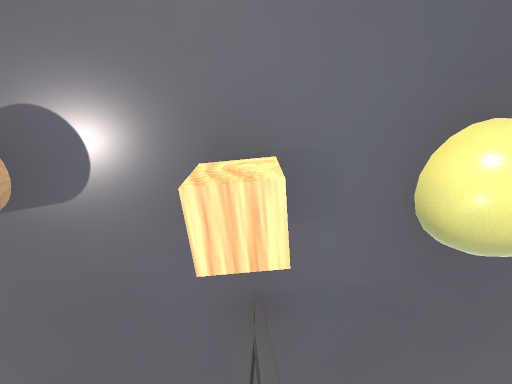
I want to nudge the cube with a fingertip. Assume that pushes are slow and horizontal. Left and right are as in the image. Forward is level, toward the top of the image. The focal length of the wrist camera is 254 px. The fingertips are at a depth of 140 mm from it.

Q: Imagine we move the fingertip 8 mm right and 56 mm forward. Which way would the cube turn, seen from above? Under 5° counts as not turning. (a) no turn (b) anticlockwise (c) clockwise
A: b

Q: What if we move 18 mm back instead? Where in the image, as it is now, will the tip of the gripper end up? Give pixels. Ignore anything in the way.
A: (254, 337)
